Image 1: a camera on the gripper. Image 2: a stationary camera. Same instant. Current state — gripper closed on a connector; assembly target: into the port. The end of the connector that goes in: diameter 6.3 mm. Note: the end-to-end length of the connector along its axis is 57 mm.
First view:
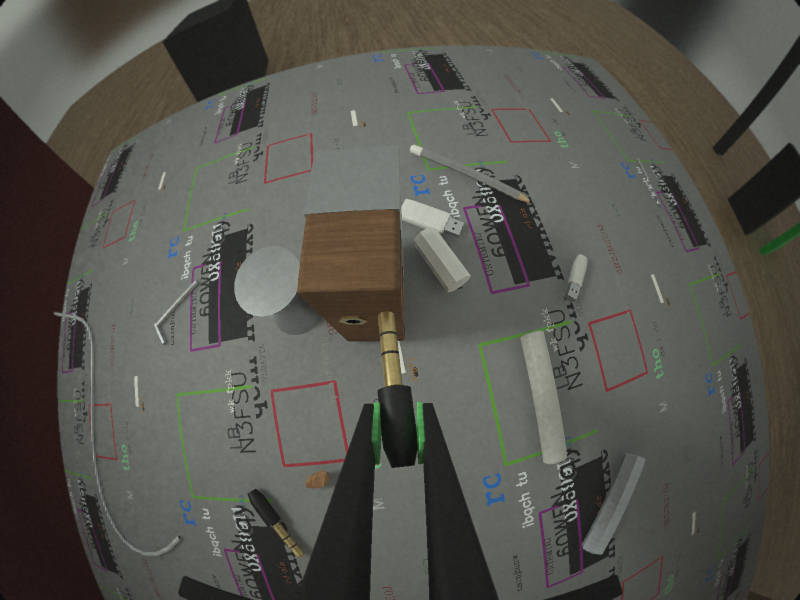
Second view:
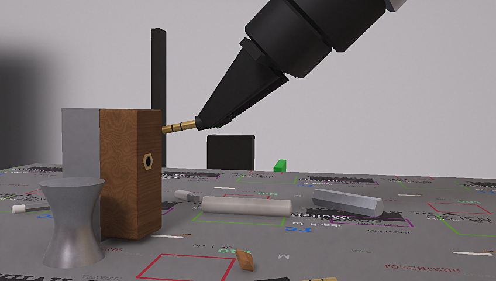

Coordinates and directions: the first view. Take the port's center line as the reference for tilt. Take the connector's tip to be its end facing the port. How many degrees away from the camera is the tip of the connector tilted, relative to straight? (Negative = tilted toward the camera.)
13°
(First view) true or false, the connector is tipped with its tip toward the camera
false
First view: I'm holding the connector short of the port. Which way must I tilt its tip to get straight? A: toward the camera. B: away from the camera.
A
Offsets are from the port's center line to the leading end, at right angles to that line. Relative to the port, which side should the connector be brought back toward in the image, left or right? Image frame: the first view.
Left
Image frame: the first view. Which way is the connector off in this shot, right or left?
It's off to the right.
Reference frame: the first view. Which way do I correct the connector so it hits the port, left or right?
left
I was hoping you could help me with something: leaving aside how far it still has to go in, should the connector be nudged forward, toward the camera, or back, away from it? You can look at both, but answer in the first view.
back
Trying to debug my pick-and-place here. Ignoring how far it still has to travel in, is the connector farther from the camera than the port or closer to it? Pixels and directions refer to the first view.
Closer
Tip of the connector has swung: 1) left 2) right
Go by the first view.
1
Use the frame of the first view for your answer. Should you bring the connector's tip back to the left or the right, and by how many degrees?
The right, 4°
